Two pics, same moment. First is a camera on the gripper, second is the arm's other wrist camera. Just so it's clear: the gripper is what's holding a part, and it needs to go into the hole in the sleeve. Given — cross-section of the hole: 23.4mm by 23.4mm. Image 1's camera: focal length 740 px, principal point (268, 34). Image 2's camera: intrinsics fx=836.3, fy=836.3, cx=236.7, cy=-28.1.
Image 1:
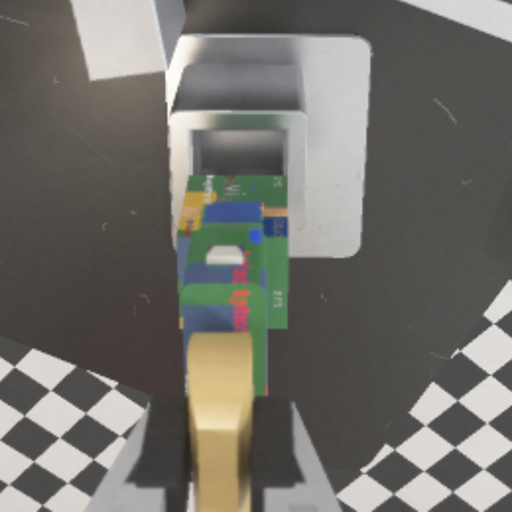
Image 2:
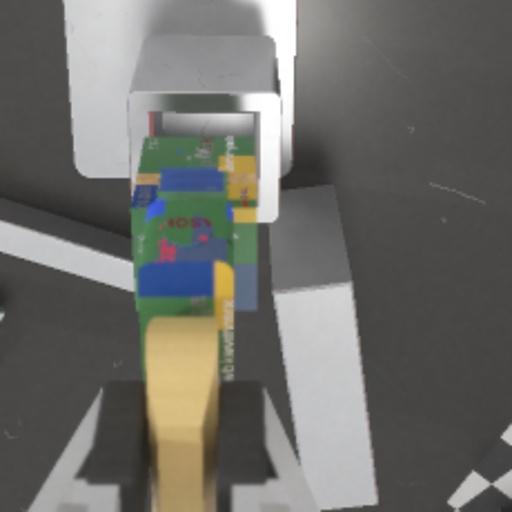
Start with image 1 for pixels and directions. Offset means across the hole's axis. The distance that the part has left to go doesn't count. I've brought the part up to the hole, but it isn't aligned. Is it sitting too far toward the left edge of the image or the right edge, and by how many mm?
The right edge, 1 mm

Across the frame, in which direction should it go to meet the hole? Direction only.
left

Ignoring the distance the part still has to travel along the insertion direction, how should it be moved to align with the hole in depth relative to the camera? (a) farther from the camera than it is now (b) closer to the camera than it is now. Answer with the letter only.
b
